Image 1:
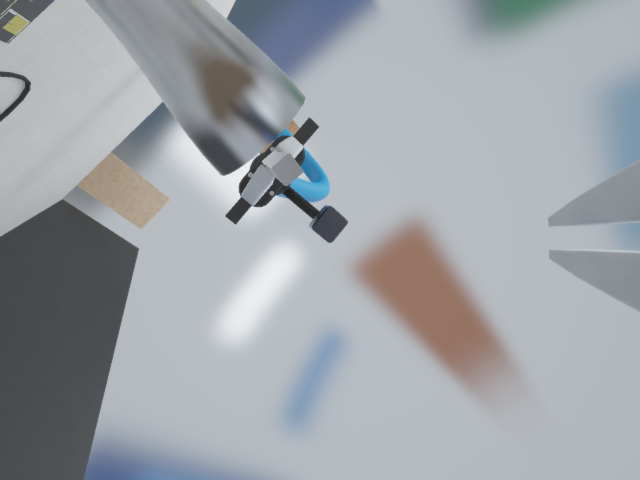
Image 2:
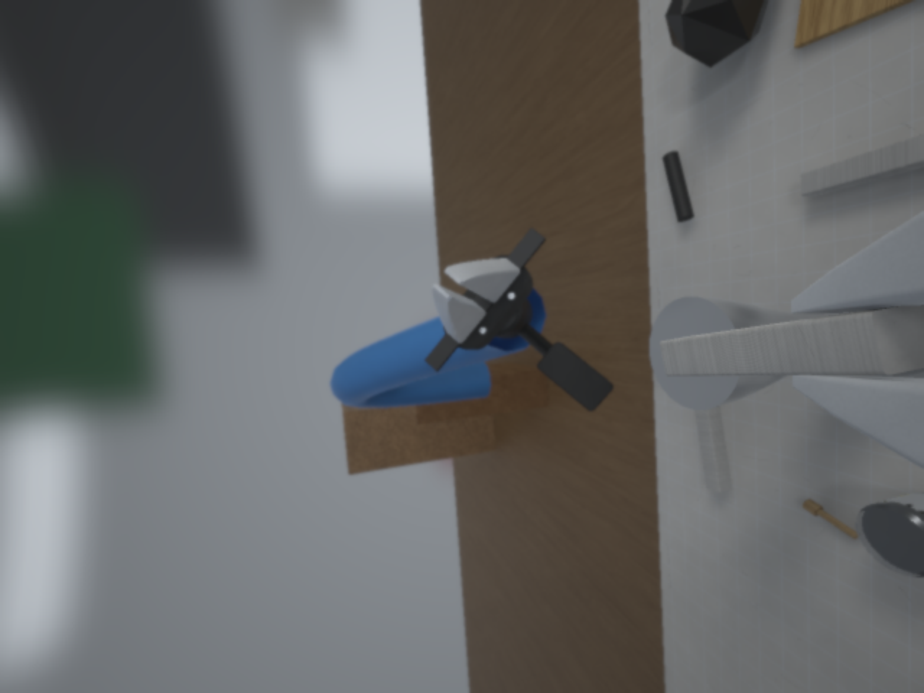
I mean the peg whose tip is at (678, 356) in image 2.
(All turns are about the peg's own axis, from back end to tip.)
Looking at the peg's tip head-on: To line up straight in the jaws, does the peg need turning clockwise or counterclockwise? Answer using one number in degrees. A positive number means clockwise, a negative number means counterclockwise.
-9
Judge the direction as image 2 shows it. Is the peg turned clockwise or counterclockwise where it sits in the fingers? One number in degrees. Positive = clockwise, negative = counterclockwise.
-9
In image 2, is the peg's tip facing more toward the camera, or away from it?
Away
